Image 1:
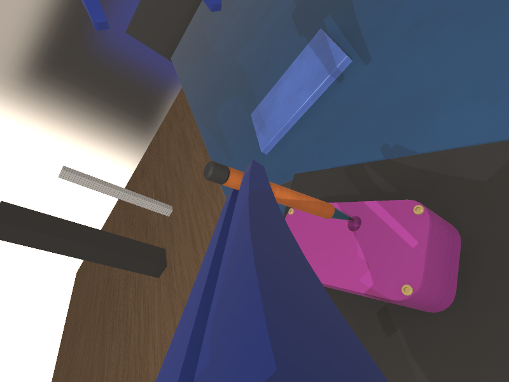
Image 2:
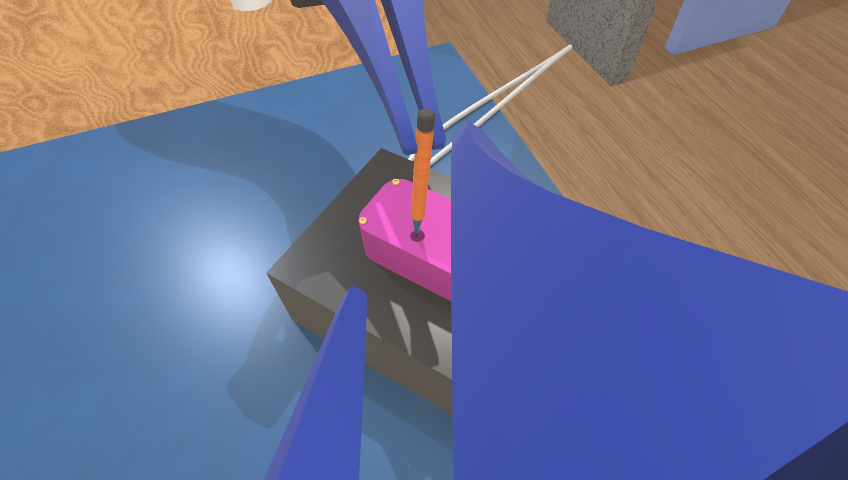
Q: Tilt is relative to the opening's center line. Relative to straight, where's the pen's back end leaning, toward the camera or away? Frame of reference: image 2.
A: It's leaning away from the camera.

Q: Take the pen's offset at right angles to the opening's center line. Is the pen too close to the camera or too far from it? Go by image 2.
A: Too close

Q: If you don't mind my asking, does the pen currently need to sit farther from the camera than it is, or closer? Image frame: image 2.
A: farther

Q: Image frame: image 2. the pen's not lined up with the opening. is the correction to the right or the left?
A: to the right

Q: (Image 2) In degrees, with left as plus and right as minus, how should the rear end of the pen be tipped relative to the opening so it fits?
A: +5°

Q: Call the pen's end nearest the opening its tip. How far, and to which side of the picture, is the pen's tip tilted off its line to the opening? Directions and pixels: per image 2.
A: 5° to the left
